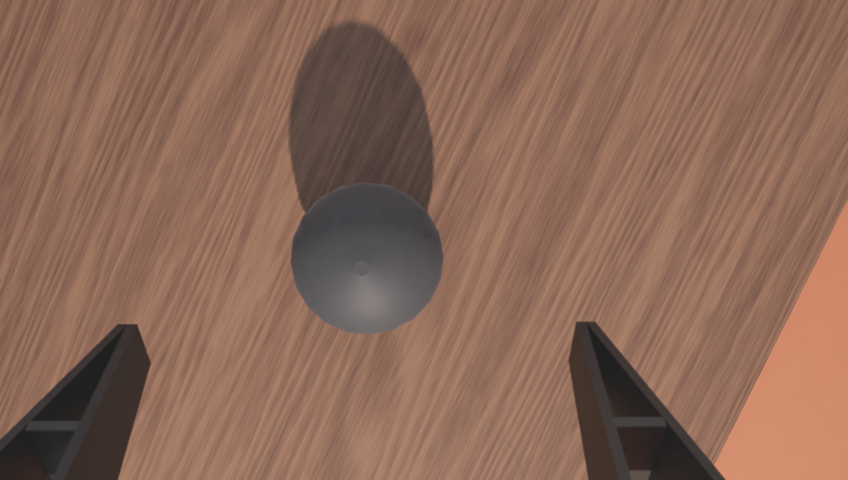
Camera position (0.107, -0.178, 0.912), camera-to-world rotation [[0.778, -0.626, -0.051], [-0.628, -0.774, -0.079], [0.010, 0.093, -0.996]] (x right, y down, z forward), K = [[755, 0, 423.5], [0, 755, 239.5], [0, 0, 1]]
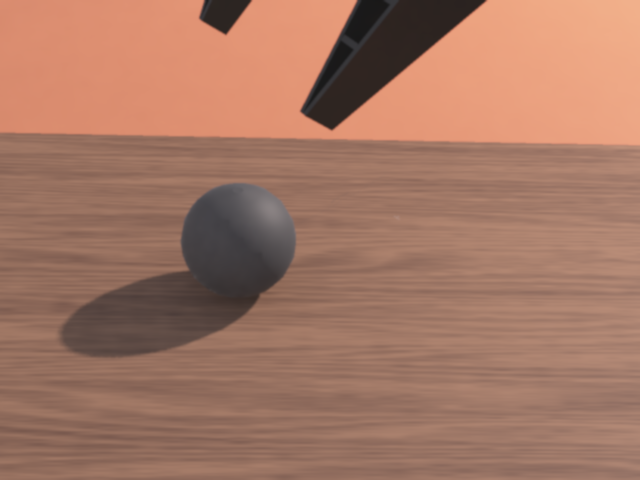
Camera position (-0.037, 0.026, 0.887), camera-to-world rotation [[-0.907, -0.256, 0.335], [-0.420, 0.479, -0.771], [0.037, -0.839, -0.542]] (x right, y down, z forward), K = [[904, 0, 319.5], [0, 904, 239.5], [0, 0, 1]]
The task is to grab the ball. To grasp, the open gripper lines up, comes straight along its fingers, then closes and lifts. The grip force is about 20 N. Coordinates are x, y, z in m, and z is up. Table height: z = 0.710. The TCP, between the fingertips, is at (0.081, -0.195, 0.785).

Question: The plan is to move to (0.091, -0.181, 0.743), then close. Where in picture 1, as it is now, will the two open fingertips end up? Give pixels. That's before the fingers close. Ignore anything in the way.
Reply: (208, 224) and (533, 222)

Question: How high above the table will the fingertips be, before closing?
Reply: 0.033 m

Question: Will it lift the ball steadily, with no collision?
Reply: No

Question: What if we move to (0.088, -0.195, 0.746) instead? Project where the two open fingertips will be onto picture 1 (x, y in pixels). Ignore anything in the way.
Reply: (234, 281) and (563, 280)

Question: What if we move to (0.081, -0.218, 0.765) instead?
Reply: (255, 407) and (620, 405)

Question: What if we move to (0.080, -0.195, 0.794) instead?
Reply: (118, 361) and (579, 358)

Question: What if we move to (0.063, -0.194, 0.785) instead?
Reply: (64, 403) and (489, 400)

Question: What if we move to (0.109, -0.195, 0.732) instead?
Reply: (313, 220) and (619, 218)

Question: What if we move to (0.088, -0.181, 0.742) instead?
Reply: (197, 230) and (520, 229)

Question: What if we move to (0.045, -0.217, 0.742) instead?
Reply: (154, 470) and (469, 468)
